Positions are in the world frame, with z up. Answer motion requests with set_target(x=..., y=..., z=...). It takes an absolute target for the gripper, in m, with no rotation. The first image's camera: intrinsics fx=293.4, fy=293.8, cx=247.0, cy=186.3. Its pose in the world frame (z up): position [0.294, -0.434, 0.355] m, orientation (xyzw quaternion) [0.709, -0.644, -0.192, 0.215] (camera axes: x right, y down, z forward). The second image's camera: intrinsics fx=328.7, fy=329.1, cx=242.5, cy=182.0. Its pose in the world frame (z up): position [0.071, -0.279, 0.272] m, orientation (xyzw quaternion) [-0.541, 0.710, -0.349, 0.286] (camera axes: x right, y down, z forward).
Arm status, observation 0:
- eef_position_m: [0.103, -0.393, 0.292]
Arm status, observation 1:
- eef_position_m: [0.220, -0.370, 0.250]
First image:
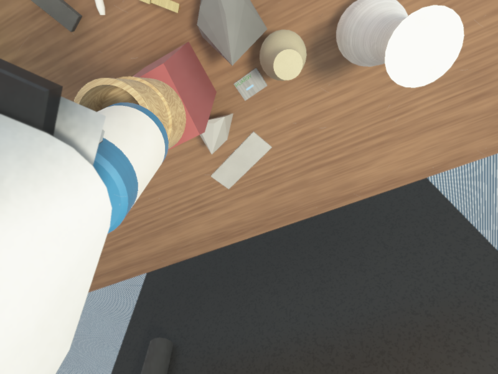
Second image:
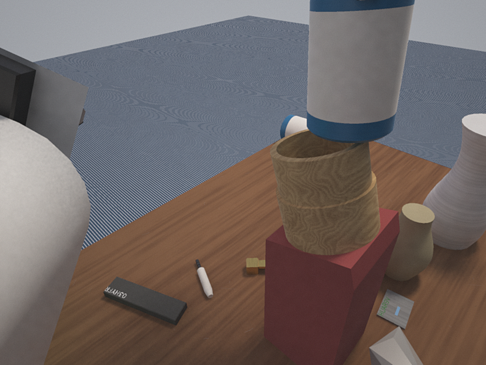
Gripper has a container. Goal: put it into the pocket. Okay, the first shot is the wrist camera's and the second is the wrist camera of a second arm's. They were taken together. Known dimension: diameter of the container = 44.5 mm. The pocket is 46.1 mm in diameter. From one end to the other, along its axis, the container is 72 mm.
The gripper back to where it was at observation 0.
set_target(x=0.103, y=-0.393, z=0.292)

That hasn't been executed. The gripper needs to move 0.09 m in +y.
set_target(x=0.220, y=-0.280, z=0.250)
